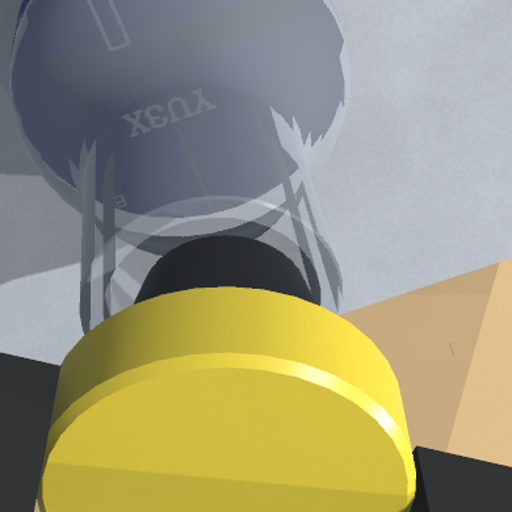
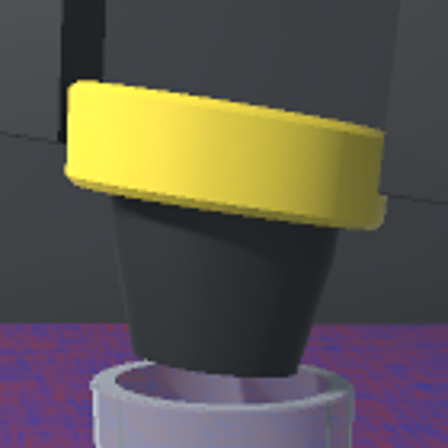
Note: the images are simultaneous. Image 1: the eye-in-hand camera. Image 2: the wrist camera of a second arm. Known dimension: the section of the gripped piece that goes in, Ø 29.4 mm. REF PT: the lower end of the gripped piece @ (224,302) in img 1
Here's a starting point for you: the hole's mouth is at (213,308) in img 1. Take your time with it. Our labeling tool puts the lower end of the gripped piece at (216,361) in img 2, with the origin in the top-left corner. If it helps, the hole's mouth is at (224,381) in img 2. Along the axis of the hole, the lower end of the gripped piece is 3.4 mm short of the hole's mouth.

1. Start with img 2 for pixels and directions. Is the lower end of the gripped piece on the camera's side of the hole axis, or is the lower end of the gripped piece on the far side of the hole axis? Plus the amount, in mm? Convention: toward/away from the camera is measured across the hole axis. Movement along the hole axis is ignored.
Camera's side, 3.7 mm
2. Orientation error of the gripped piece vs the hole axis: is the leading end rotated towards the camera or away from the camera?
Towards
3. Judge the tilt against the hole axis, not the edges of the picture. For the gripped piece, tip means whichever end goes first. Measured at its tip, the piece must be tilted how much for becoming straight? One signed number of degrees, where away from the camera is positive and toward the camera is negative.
+2.1°
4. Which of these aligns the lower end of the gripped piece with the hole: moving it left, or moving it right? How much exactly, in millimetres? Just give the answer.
Right, 1.1 mm
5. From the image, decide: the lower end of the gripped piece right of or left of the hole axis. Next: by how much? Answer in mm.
Left, 1.1 mm
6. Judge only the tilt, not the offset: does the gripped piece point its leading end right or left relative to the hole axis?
Left
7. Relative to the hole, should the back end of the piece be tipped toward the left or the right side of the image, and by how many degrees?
Toward the left side, 5.6 degrees
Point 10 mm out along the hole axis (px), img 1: (220,357)
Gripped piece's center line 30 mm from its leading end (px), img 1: (225,484)
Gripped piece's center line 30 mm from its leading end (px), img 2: (234,125)
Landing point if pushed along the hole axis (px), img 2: (216,386)
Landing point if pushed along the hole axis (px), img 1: (222,286)
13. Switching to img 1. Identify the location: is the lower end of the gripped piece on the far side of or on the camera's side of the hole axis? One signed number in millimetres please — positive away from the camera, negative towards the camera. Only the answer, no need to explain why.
-3.5
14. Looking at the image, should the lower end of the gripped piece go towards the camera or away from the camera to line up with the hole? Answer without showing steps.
Away
